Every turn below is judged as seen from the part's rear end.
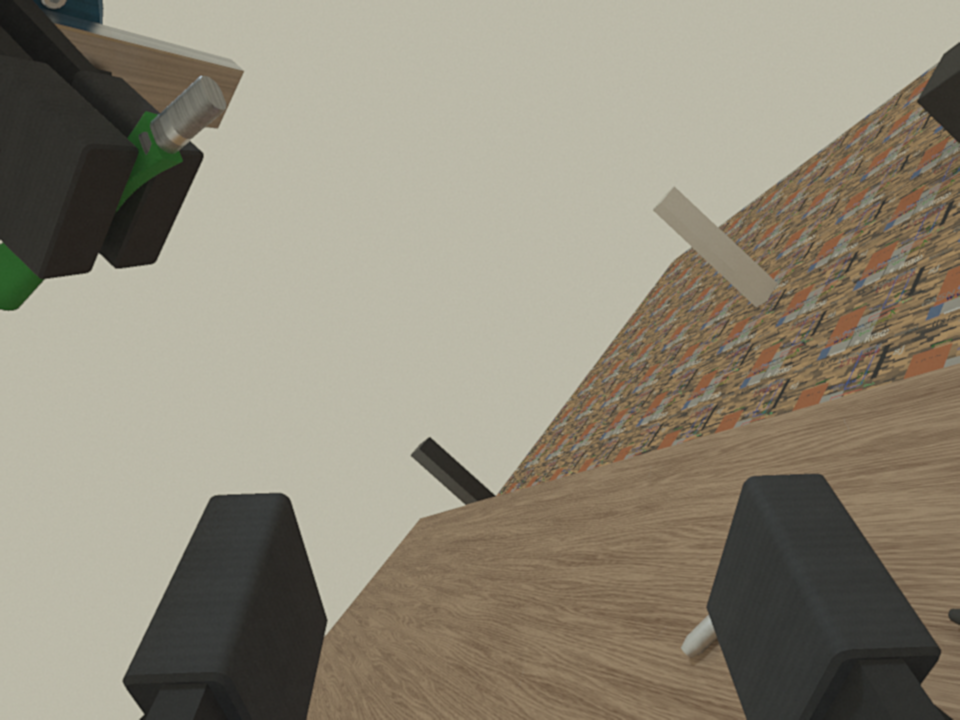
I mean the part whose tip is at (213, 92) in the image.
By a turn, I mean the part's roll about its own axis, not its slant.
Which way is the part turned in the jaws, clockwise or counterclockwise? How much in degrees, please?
counterclockwise, 10°

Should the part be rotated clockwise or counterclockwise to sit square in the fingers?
clockwise
